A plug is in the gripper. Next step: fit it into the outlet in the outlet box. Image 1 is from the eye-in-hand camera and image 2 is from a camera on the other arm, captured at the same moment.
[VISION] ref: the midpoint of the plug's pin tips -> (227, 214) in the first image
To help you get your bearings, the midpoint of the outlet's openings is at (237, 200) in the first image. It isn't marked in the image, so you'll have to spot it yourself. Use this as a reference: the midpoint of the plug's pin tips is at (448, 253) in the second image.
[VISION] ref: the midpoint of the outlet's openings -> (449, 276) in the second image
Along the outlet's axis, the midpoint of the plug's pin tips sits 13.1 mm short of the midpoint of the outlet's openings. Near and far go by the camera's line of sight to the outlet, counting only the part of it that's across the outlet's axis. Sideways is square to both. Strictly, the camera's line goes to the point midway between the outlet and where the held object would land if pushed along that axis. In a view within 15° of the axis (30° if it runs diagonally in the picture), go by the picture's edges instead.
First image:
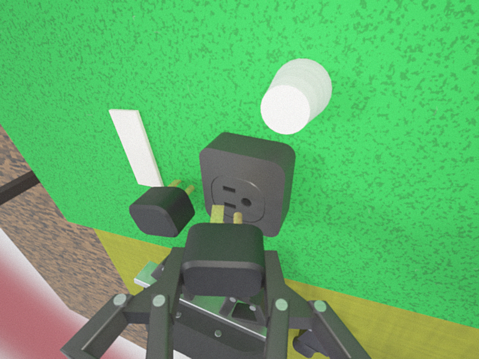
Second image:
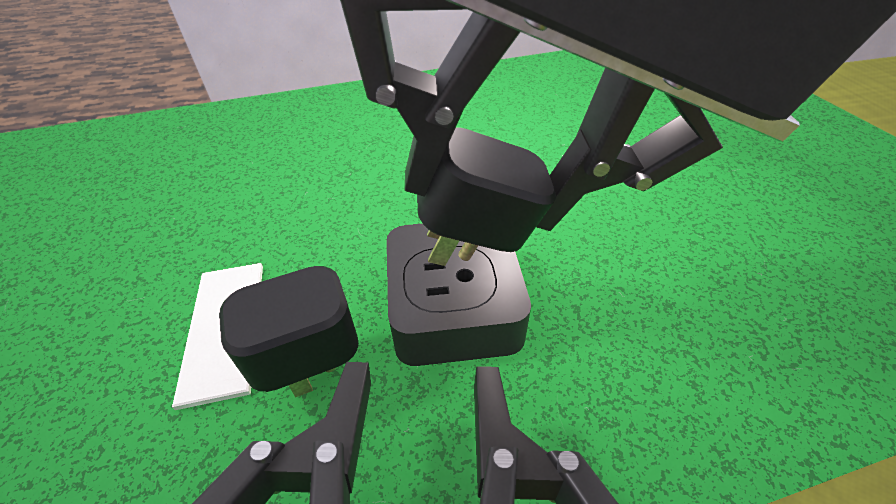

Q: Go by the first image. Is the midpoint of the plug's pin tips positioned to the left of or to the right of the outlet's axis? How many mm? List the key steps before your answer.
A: Tip at (227, 214), outlet at (237, 200)
Gap along the axis ≈ 13.1 mm
Pushed straight in, it lands at (237, 200)
Its miss has a component of 0.2 px to the right
Scale that way ≈ 1.66 px/mm
Offset = 0.2 / 1.66 = 0.1 mm
Answer: 0.1 mm right
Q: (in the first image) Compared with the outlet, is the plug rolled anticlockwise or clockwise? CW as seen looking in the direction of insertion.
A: Clockwise
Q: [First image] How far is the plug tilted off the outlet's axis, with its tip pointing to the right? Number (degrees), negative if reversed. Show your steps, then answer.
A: Tip at (227, 214)
30 mm back along its center line: (224, 259)
If it were straight, that would be at (200, 254)
The difference has a component of 23.1 px to the right
At about 2.09 px/mm, that's 23.1 / 2.09 = 11.1 mm
Its rear end leans asin(11.1 / 30) = 22° that way, so its tip points to the left
Answer: -22
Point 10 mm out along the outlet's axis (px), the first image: (229, 210)
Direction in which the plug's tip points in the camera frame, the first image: [0.02, -0.63, 0.78]
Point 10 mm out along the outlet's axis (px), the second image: (448, 258)
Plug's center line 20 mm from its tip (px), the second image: (471, 213)
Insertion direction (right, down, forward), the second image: [0.03, 0.70, 0.71]
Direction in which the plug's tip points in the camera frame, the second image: [-0.37, 0.66, 0.66]
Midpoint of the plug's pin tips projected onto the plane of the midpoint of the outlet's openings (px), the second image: (449, 277)
